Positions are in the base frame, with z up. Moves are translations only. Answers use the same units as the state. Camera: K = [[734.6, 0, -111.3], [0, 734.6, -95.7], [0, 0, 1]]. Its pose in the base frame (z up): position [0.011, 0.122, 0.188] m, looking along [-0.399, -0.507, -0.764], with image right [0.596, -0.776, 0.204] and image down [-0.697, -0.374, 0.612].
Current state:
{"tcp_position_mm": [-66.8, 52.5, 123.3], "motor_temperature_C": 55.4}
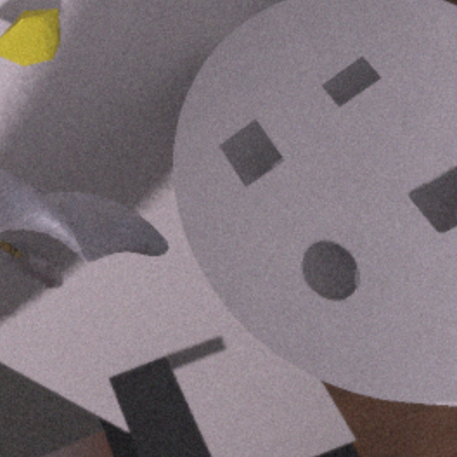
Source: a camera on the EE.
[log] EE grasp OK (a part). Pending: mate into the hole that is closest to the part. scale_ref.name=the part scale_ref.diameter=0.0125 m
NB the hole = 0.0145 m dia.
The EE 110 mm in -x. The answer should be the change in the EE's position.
[-110.0, 0.0, 0.0]
